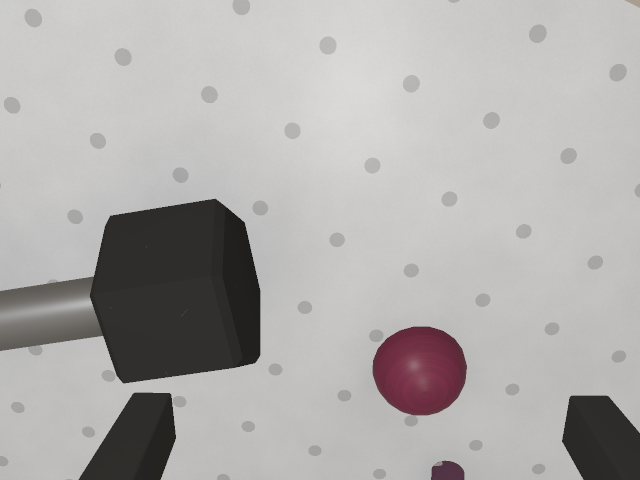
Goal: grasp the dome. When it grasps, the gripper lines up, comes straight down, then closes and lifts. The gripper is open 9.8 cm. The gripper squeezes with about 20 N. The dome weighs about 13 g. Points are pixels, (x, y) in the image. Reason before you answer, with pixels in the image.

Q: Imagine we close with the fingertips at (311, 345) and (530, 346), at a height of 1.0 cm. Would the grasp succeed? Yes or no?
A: Way in: clear.
The fingers overlap it by 0.9 cm from their tips.
They meet a corner or a slope.
That's too steep for friction to hold.
Answer: No
